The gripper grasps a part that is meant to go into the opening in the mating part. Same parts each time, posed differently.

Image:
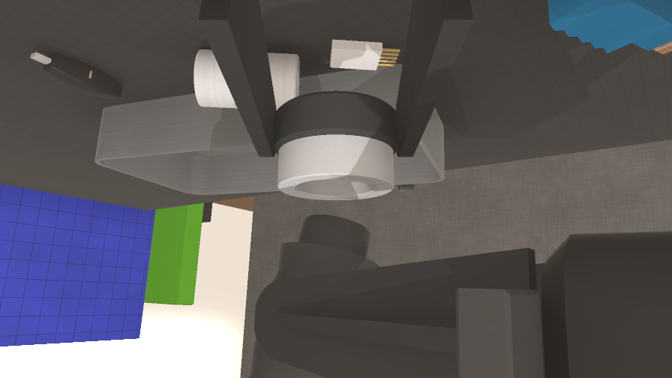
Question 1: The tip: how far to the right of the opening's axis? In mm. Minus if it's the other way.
0.4
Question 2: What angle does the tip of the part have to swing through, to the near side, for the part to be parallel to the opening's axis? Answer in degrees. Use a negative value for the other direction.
8.0
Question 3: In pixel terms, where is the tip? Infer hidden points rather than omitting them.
[337, 226]
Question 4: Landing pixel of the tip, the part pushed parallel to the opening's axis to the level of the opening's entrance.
[337, 190]
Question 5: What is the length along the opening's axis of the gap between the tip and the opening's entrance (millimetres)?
11.1

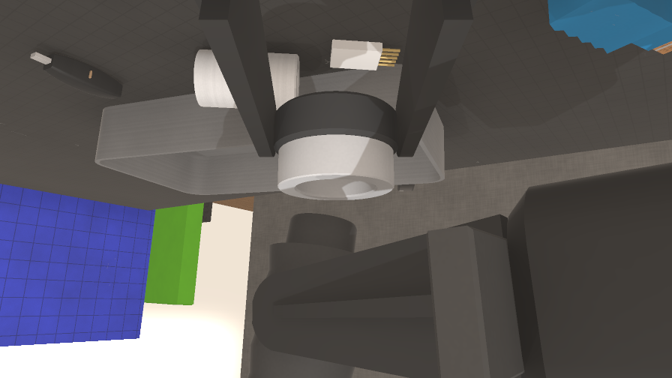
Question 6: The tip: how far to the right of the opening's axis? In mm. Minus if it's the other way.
-3.7
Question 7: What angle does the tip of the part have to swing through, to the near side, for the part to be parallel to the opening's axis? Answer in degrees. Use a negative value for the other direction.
6.0
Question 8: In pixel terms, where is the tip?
[323, 223]
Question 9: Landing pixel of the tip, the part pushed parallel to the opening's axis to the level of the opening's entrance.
[324, 192]
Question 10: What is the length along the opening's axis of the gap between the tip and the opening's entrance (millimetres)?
9.6

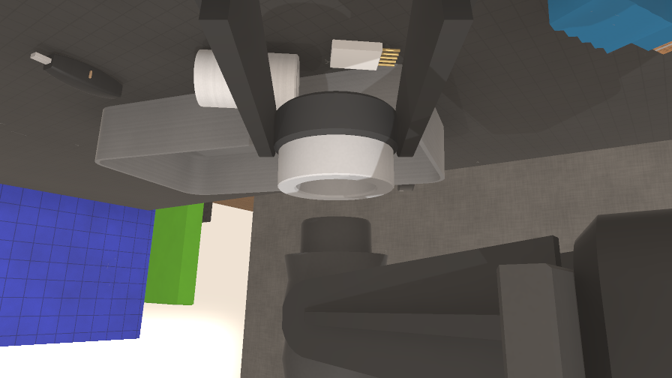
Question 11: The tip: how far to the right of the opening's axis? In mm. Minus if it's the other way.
0.0
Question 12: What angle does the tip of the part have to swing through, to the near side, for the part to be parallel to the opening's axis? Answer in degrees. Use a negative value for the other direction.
0.0
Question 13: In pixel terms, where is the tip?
[335, 221]
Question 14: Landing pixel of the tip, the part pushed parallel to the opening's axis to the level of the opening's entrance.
[335, 189]
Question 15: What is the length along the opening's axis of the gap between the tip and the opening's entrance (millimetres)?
10.1

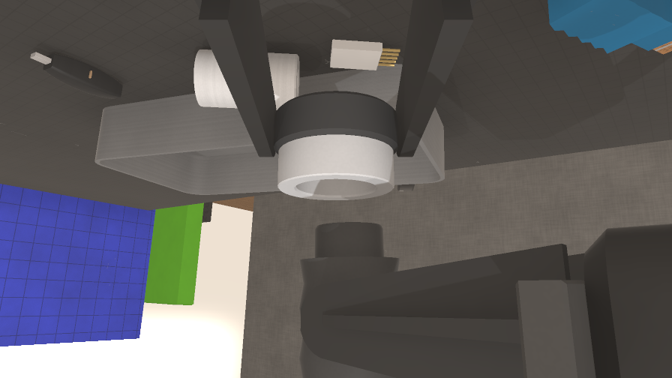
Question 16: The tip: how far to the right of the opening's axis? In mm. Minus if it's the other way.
3.9
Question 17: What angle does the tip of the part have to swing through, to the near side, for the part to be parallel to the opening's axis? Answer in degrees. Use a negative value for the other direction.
-0.9
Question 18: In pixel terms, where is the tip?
[348, 226]
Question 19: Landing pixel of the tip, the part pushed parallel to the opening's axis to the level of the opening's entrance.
[348, 192]
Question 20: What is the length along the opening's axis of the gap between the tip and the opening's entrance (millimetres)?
10.7

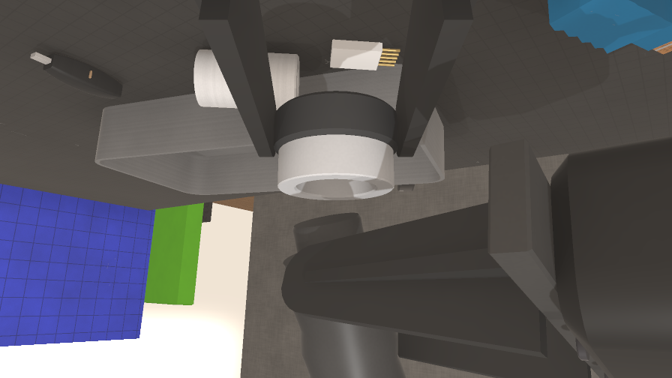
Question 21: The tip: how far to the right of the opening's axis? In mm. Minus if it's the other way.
-3.0
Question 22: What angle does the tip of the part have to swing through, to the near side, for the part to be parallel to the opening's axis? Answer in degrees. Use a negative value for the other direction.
-16.7
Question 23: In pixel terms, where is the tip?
[326, 219]
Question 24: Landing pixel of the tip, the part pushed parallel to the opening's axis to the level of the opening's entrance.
[326, 190]
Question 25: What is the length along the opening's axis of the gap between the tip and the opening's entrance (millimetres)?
9.1

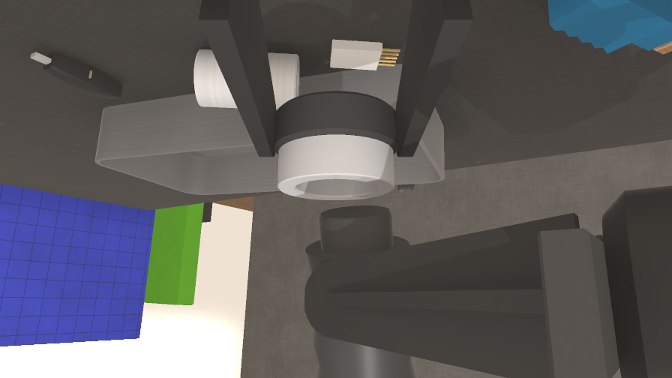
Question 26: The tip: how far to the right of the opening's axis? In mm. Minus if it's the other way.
5.6
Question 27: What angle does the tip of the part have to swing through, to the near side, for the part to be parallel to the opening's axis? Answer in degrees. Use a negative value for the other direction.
-20.3
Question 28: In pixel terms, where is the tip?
[354, 211]
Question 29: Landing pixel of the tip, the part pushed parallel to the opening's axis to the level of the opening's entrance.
[354, 185]
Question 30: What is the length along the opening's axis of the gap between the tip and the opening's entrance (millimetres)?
7.7

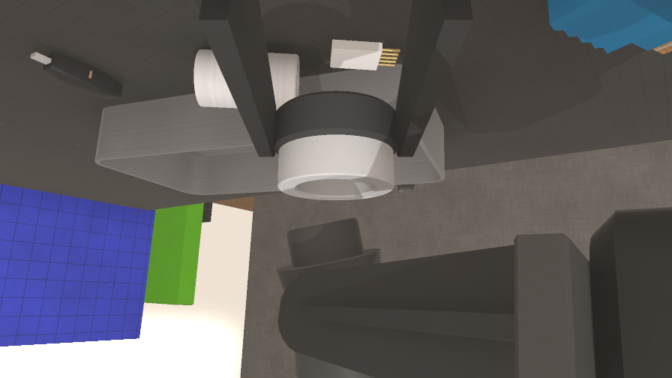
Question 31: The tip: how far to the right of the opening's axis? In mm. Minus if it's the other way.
-4.3
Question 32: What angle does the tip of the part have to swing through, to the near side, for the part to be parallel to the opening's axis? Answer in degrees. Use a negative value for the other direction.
-8.4
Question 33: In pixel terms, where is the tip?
[321, 224]
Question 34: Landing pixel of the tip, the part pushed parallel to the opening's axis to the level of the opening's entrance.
[321, 185]
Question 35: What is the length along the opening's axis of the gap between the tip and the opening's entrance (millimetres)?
11.5

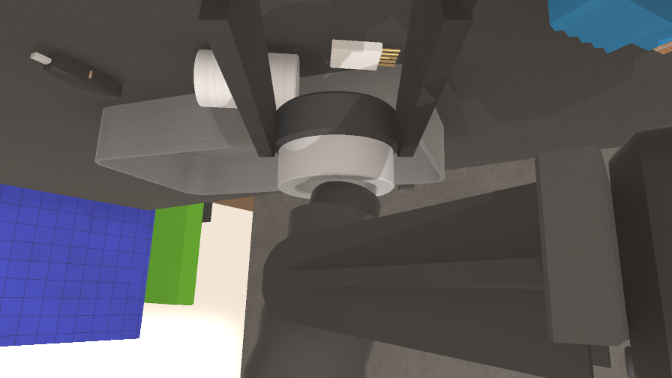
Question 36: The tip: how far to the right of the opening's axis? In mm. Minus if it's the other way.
3.3
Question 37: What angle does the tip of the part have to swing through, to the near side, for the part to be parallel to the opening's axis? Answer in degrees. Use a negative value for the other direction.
17.2
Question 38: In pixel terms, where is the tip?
[346, 199]
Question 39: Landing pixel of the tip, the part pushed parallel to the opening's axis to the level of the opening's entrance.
[346, 187]
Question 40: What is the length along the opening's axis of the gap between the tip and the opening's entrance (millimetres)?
3.7
